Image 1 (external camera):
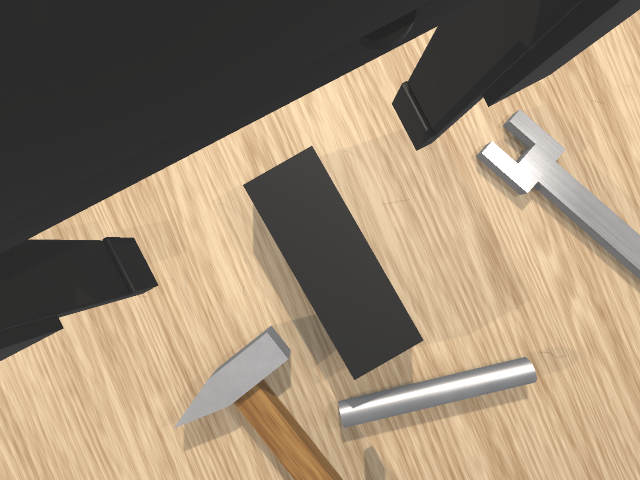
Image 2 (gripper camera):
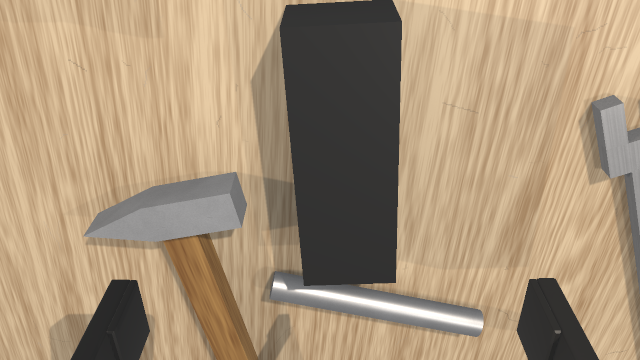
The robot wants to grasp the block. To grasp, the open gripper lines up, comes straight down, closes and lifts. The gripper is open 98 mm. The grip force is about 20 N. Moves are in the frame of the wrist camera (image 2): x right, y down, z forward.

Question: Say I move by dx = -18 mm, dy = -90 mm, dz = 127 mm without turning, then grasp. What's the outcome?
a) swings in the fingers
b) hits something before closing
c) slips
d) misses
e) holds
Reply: b
